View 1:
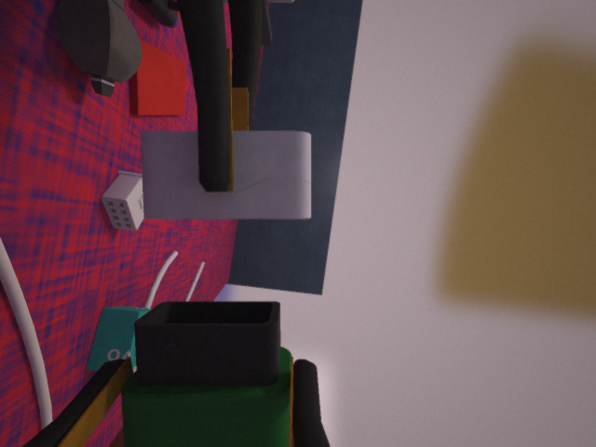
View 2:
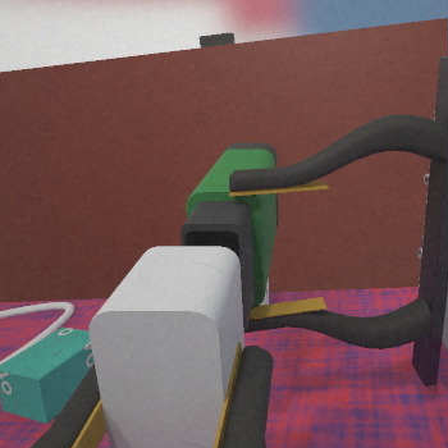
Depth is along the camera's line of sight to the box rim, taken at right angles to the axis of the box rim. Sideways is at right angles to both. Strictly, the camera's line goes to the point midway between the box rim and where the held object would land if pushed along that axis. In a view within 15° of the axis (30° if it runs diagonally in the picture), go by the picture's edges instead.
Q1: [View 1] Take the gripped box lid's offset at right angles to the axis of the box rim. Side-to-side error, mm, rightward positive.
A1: 6.3 mm
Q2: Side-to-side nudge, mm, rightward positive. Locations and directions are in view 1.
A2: -6.3 mm
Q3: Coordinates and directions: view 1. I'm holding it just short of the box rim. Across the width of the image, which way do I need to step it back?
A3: To the left.
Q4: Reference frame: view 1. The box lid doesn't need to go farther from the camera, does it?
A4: Yes, it does.
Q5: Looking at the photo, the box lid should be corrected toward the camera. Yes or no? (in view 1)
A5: No
